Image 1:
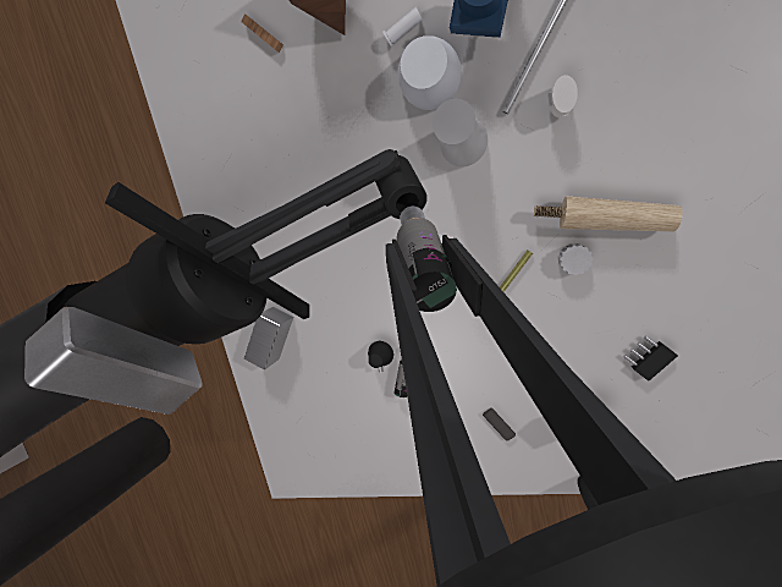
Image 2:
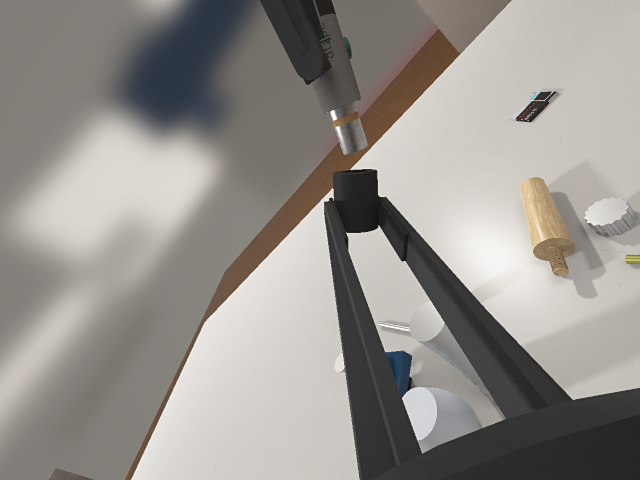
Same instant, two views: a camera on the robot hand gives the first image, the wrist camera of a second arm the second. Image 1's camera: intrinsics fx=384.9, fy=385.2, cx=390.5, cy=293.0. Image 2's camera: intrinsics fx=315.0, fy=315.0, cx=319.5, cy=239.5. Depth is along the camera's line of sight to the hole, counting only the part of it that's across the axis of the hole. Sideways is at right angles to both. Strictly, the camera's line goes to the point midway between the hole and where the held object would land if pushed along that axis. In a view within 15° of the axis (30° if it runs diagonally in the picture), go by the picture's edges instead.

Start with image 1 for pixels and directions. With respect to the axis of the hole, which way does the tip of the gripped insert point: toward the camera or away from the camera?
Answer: Away

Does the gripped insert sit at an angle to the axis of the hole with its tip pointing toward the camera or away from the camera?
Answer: Away

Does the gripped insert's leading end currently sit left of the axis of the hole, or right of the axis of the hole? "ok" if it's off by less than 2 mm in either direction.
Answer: ok

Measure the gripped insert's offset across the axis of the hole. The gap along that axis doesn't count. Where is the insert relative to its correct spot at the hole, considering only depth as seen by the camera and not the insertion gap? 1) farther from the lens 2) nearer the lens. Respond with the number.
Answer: 1

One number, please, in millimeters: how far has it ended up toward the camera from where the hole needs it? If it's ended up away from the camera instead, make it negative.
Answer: -0.7 mm
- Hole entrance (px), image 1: [407, 203]
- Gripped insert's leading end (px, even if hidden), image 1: [412, 216]
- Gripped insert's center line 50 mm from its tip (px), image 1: [429, 286]
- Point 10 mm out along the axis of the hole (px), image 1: [414, 217]
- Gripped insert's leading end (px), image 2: [355, 150]
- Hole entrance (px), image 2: [354, 171]
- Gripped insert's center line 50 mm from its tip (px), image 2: [310, 12]
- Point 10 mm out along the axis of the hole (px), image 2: [353, 146]
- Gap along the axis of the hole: 8.4 mm
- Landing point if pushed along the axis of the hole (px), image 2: [356, 171]
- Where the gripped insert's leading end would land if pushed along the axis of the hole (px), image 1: [406, 205]
